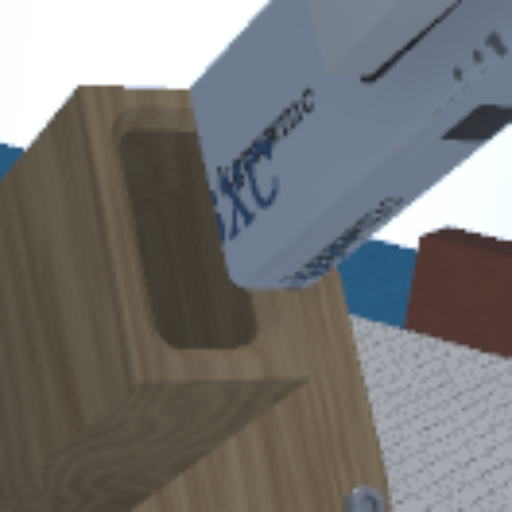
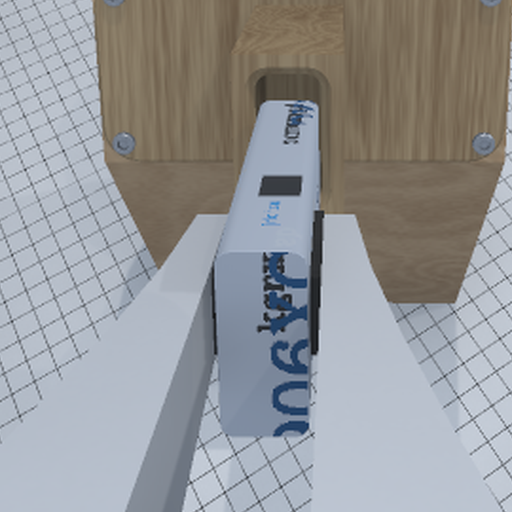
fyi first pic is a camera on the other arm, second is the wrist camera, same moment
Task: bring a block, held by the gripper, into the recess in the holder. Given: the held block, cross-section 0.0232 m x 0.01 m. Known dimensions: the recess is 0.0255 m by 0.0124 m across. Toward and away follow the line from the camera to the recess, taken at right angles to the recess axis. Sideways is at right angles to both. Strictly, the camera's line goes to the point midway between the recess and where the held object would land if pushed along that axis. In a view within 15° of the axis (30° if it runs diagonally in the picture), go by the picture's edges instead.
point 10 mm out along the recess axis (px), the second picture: (284, 162)
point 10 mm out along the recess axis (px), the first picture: (238, 189)
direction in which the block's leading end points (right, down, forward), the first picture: [-0.42, 0.36, 0.83]
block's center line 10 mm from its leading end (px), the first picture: (299, 138)
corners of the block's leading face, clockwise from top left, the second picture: (259, 100), (318, 100), (319, 225), (262, 225)
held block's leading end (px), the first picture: (251, 183)
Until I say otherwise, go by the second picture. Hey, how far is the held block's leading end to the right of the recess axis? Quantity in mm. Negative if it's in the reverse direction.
0.9
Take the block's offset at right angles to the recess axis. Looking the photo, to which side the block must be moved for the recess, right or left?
Left
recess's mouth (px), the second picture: (288, 142)
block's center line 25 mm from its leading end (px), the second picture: (280, 230)
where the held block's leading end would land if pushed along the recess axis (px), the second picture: (293, 141)
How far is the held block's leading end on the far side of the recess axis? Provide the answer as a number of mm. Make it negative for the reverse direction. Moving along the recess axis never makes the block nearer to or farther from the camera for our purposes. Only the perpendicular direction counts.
-0.3
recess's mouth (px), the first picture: (195, 230)
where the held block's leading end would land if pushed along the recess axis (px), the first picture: (203, 229)
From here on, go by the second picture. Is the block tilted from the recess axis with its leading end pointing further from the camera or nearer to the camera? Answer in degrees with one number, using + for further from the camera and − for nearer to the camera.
0.0
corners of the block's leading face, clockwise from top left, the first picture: (186, 80), (271, 84), (318, 288), (231, 288)
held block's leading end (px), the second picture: (290, 164)
